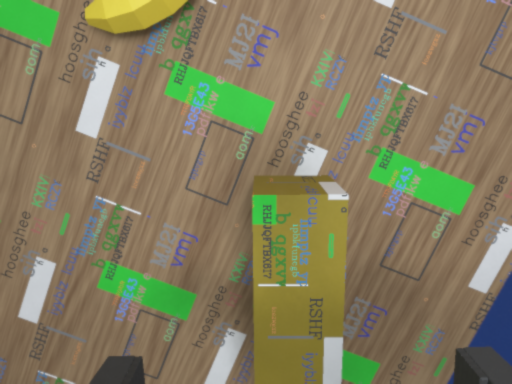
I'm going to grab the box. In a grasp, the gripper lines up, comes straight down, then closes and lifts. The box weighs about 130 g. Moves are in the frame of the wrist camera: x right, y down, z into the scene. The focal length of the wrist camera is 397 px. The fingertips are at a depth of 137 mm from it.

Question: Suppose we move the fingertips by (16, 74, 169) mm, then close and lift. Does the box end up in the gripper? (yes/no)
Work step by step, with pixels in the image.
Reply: Open fingertips: (227, 372) and (365, 369)
Their height above the table: 33 mm
Way in: clear.
Between the pads: nothing. They close 9 mm to the side of it.
Answer: no

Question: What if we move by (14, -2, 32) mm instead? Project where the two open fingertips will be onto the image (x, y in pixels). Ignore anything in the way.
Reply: (198, 339) and (448, 333)

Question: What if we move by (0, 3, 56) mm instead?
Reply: (177, 331) and (395, 325)

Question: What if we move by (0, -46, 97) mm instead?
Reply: (191, 223) and (370, 217)
